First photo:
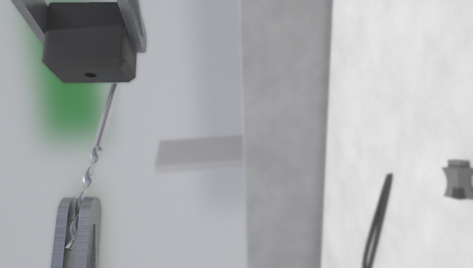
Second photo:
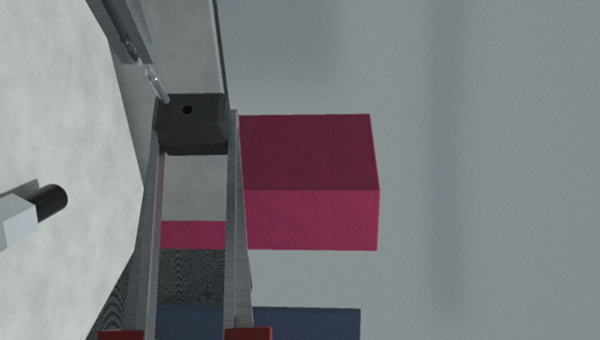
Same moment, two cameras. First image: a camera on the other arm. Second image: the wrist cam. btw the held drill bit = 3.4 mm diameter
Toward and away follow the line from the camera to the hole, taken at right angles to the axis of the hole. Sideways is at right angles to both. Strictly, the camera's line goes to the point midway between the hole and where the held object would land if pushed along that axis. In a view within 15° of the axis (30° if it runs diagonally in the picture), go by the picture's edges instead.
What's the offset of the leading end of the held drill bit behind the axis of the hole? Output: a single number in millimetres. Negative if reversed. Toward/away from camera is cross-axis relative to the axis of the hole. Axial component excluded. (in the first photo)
0.1
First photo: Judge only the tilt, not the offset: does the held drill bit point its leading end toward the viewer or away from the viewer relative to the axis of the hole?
away
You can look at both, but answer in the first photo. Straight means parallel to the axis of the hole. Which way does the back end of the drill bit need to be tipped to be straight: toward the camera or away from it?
The back end needs to be tipped away from the camera.
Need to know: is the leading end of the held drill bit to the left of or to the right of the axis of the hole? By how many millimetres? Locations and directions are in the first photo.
right, 8.8 mm
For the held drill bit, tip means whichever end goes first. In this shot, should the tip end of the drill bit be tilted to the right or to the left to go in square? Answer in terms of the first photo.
It should be tilted to the left.
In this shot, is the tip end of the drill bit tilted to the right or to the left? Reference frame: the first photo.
It's tilted to the right.
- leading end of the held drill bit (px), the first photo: (115, 85)
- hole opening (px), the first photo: (90, 75)
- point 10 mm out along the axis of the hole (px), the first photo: (88, 101)
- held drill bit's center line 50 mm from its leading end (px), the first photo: (77, 219)
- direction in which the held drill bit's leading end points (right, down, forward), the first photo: [0.06, -0.85, 0.52]
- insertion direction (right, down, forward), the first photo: [-0.02, -0.96, 0.26]
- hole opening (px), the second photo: (187, 109)
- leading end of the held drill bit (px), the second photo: (165, 99)
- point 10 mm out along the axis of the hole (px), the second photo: (181, 95)
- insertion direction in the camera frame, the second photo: [0.00, 0.42, 0.91]
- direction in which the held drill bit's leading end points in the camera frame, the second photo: [-0.10, 0.16, 0.98]
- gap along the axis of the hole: 2.9 mm
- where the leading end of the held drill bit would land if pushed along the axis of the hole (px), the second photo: (167, 103)
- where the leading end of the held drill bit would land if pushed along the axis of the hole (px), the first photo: (116, 78)
